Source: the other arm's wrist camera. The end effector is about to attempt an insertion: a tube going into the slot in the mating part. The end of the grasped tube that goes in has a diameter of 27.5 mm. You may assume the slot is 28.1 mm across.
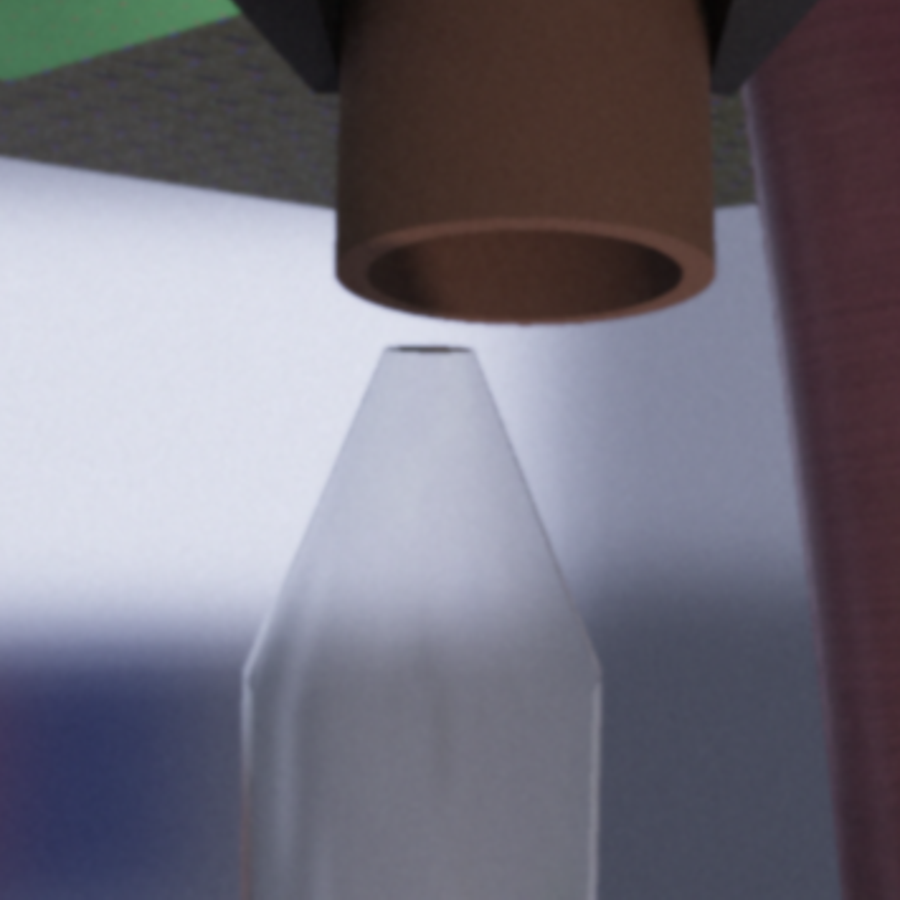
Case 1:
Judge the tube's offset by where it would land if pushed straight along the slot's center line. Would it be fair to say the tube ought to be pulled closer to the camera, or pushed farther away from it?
pushed
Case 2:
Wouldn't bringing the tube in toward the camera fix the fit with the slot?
No
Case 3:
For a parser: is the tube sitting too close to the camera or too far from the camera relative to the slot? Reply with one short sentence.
It is too close to the camera.
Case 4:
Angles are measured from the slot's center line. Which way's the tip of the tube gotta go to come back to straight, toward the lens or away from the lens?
Away
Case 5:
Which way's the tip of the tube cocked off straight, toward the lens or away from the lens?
Toward
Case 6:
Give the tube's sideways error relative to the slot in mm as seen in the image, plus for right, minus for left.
-7.8 mm
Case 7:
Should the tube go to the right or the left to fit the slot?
It should go to the right.
